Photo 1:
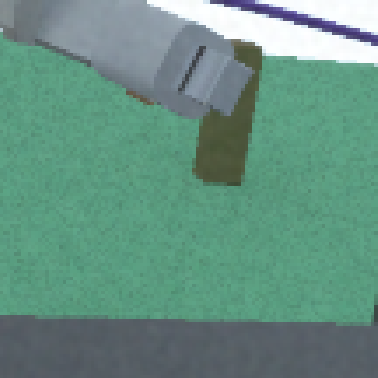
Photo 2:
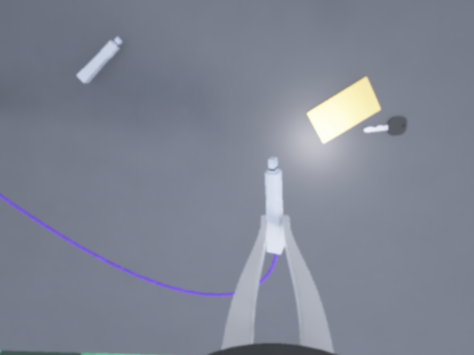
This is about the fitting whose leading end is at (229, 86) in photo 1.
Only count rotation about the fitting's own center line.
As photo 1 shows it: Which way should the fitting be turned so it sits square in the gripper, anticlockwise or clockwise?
anticlockwise
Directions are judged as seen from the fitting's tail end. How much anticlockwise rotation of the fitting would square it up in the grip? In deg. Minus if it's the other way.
-18.3
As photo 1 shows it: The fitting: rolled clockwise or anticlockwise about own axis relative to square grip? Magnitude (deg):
18.3° clockwise
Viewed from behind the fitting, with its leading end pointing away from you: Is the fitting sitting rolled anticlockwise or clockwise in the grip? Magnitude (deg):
18.3° anticlockwise
